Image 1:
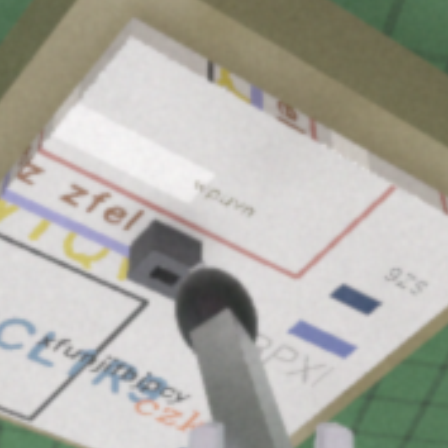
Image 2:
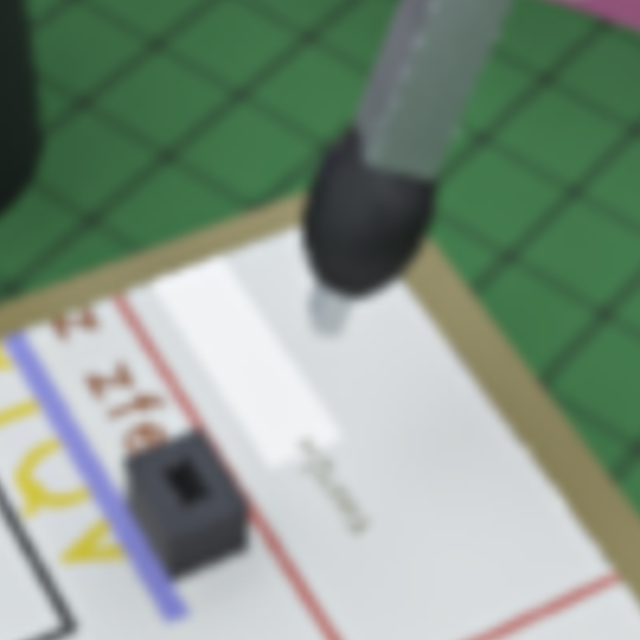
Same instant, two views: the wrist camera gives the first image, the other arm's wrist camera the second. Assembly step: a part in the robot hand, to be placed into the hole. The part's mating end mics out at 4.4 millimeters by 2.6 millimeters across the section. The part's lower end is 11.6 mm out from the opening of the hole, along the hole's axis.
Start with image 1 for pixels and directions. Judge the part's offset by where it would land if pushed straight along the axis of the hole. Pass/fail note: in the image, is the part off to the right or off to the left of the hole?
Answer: Off to the right
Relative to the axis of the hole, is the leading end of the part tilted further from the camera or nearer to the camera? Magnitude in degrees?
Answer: 20° further
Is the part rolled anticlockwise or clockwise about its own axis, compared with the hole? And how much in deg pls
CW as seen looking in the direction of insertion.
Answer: Unclear from this view: somewhere between 43° clockwise and 11° clockwise. A closer look or another angle would help.
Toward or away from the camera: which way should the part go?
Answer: Away from the camera
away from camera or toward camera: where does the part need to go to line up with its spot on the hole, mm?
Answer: away from camera, 13.4 mm
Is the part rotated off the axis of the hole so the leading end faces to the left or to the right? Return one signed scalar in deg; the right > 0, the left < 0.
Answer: -8
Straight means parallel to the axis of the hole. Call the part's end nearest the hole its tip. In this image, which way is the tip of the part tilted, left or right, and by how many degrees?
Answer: Left, 8 degrees
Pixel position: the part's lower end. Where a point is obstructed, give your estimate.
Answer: (203, 273)
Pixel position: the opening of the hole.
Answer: (164, 276)
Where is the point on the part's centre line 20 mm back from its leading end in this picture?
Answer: (224, 343)
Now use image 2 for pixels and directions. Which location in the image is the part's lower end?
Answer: (321, 324)
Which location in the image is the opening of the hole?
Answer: (186, 481)
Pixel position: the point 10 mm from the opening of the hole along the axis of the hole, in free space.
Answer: (184, 414)
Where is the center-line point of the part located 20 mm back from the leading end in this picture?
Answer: (397, 139)
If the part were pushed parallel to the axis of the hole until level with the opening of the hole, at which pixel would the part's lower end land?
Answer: (316, 404)
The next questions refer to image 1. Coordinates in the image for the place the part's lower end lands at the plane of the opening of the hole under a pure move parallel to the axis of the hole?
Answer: (204, 217)
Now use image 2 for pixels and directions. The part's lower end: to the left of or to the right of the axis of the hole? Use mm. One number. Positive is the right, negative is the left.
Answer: 11.7
